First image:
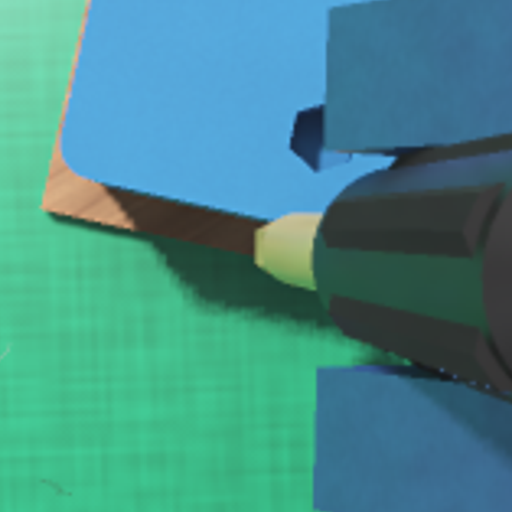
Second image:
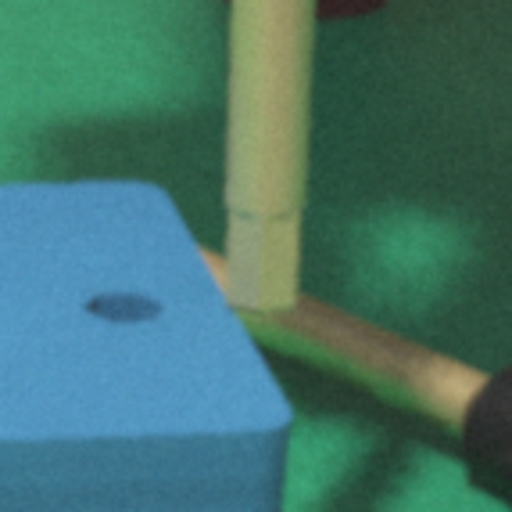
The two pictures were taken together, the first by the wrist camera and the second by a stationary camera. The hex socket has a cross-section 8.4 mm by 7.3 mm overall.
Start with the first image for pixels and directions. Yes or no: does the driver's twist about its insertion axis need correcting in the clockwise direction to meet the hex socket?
Yes
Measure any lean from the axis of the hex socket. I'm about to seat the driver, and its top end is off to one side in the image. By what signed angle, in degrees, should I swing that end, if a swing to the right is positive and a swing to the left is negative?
-7°
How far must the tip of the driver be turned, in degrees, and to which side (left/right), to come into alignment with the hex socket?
7 degrees, right
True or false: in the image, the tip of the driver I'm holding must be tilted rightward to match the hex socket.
True
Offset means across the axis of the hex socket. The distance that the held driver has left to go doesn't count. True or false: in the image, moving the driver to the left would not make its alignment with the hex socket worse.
False
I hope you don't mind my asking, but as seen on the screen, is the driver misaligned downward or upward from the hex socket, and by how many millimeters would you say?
Downward, 12.8 mm
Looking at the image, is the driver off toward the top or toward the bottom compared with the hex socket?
It's off toward the bottom of the image.
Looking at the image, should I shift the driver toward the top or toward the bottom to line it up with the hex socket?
Shift it toward the top of the image.
